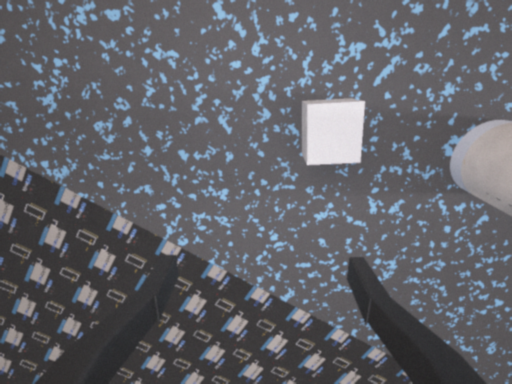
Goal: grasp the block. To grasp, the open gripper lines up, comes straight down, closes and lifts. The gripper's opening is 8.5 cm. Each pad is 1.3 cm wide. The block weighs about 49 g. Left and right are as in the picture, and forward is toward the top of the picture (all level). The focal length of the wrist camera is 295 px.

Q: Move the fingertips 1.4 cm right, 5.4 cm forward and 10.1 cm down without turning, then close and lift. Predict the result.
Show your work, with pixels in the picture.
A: Open fingertips: (226, 126) and (339, 127)
Their height above the table: 1.9 cm
Way in: a finger hits the block at (345, 120).
Answer: A finger hits the block on the way in.

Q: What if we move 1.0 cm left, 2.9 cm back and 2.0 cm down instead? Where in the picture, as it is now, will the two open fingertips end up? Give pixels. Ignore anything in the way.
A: (175, 286) and (317, 288)
